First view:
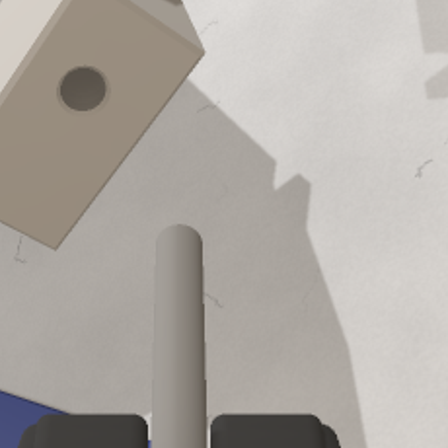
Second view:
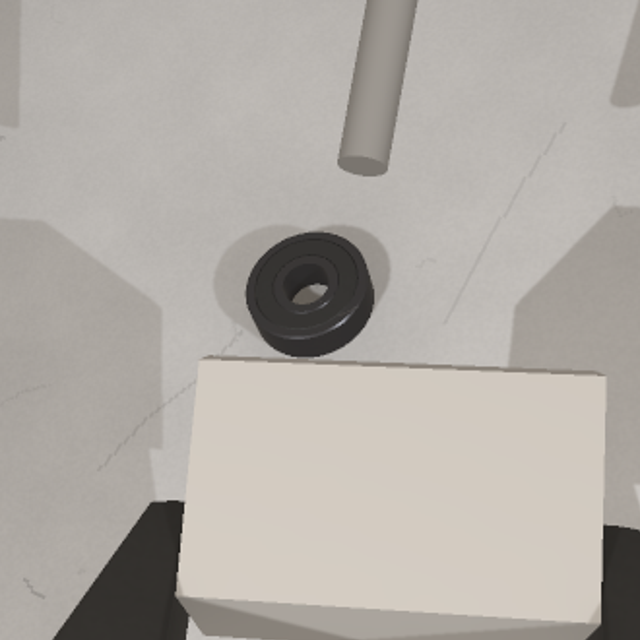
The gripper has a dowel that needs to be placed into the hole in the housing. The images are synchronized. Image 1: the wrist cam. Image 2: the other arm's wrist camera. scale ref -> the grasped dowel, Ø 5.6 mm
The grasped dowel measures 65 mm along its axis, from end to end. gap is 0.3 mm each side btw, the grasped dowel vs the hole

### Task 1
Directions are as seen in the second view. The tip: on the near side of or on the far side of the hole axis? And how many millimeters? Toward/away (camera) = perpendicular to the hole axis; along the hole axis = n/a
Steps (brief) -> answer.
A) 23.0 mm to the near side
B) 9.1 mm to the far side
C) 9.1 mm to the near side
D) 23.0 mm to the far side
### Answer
The second view: tip at [362, 166], hole at [344, 392]
The first view: tip at [179, 244], hole at [83, 91]
Let g be the gap along the axis, d the offset away from the second view's camera, and s the offset to the right in the second view
s ≈ 0.2 mm
In the second view it looks 25.0 mm out along the axis: 0.94 g - 0.35 d = 25.0
In the first view it looks 19.8 mm out along the axis: 0.46 g + 0.65 d + 0.61 s = 19.8
Solving: g = 30.0 mm, d = 9.1 mm
Answer: B
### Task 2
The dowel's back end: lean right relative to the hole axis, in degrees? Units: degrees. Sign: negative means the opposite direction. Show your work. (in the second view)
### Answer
Tip at [362, 166]
10 mm back along its center line: [377, 79]
If it were straight, that would be at [368, 86]
The difference has a component of 9.3 px right
At about 8.98 px/mm, that's 9.3 / 8.98 = 1.0 mm
Its back end leans asin(1.0 / 10) = 6° that way, so its tip points left
Answer: +6
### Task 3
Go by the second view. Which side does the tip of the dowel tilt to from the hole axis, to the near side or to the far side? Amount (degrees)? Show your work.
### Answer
Tip at [362, 166]
10 mm back along its center line: [377, 79]
If it were straight, that would be at [368, 86]
The difference has a component of 8.4 px to the near side
At about 5.31 px/mm, that's 8.4 / 5.31 = 1.6 mm
Its back end leans asin(1.6 / 10) = 9° that way, so its tip points to the far side
Answer: Far side, 9°
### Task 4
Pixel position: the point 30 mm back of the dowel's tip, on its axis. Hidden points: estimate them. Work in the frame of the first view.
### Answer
[179, 409]
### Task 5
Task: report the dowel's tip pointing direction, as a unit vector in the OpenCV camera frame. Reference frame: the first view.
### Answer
[0.00, -0.70, 0.72]
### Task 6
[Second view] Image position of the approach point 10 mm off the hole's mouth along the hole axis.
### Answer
[351, 299]
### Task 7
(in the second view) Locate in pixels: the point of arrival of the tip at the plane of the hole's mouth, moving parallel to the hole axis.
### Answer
[344, 423]
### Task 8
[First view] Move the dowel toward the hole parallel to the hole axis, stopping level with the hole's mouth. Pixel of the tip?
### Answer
[138, 123]
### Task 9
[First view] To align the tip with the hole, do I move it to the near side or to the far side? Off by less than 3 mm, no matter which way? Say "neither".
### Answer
Near side
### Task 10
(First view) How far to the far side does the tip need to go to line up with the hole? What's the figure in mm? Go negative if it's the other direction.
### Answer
-7.0
